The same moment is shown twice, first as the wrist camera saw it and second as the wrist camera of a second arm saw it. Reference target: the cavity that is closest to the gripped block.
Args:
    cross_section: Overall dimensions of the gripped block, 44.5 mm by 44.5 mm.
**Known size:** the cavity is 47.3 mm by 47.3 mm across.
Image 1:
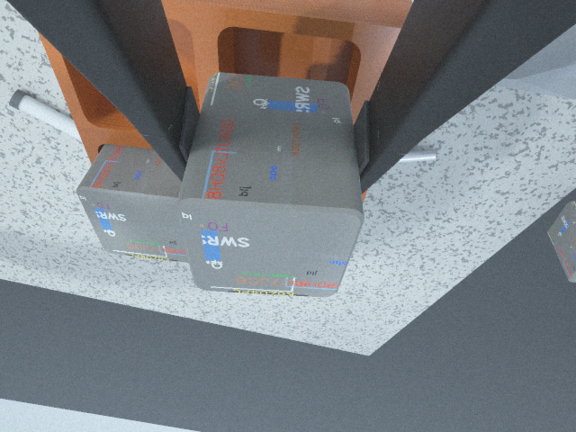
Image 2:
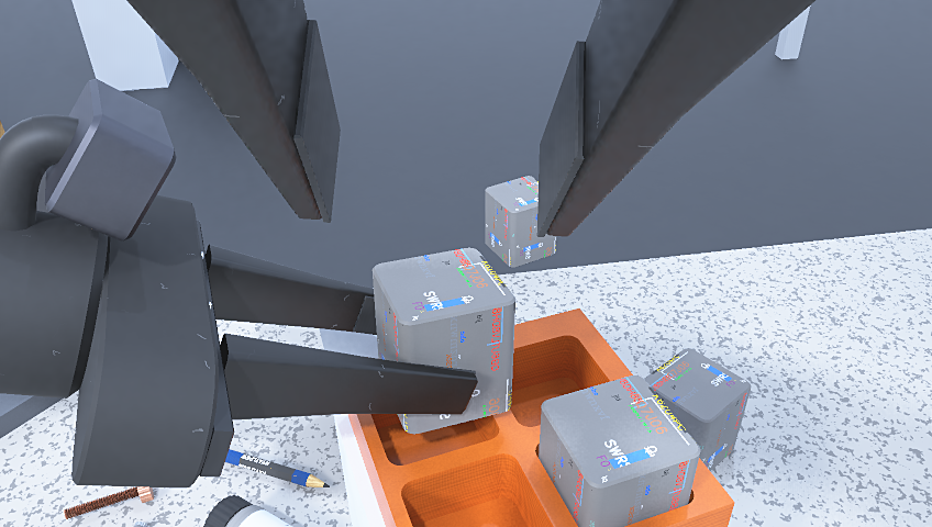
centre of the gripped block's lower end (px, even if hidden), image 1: [276, 131]
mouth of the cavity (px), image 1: [285, 98]
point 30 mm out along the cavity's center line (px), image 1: [275, 152]
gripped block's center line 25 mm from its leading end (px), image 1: [273, 184]
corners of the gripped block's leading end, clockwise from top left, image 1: [210, 72], [348, 83], [327, 177], [219, 170]
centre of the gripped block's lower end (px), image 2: [443, 389]
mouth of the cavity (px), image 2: [430, 411]
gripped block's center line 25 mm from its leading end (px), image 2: [442, 340]
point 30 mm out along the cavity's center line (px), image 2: [426, 358]
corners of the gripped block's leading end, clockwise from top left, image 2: [379, 370], [473, 349], [511, 410], [408, 436]
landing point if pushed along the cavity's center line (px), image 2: [444, 410]
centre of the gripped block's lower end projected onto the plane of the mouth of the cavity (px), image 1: [280, 112]
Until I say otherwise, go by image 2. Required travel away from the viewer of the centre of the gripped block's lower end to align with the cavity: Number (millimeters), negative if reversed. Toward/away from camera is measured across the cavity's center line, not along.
-0.3
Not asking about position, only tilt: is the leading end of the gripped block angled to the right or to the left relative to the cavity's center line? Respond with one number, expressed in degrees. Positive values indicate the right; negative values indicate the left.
-1
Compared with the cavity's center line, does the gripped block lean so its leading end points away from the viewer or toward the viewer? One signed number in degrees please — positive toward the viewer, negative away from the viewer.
5
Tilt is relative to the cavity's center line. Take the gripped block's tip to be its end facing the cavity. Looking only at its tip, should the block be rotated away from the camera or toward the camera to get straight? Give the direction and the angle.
Away from the camera, 5°
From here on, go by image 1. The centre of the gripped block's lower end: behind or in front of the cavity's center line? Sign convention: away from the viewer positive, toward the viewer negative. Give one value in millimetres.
6.0
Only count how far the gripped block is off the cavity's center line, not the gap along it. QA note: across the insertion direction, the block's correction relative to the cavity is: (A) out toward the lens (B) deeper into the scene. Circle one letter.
A
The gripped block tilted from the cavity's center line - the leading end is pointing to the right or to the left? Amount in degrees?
left, 4 deg
